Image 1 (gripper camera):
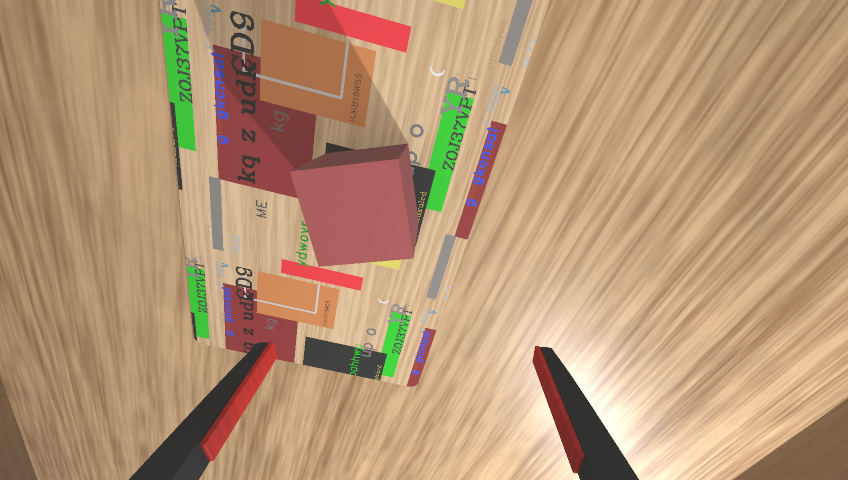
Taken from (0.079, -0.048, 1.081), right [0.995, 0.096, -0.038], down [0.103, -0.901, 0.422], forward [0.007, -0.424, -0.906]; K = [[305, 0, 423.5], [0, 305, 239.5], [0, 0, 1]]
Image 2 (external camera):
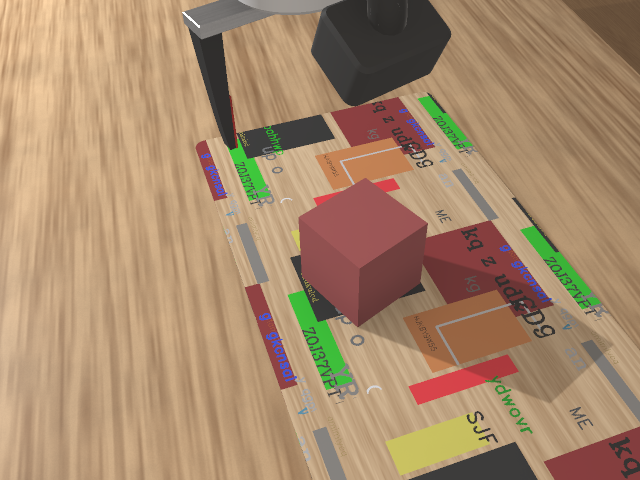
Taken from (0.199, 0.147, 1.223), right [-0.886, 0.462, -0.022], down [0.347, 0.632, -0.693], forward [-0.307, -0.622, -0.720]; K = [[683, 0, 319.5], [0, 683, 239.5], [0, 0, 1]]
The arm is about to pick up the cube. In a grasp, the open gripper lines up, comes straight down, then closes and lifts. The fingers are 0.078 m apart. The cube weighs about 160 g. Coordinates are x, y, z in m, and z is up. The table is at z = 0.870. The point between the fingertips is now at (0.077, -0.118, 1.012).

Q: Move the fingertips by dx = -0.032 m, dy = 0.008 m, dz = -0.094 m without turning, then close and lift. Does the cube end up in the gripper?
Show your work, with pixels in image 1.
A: Open fingertips: (296, 210) and (432, 210)
Their height above the table: 0.048 m
Way in: clear.
The fingers overlap it by 0.009 m from their tips.
Width at the pads: 0.056 m
Once gripped, the pads press on it about 5° from head-on.
Weight: about 160 g
Center of mass: (366, 201), 0.002 m horizontally from the middle of where it's gripped
The pads can hold that.
Answer: Yes.

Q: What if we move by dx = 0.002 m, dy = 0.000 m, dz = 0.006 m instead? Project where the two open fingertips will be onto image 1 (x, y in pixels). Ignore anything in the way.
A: (275, 363) and (547, 368)

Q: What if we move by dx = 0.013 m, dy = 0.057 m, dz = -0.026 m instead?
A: (340, 150) and (601, 148)
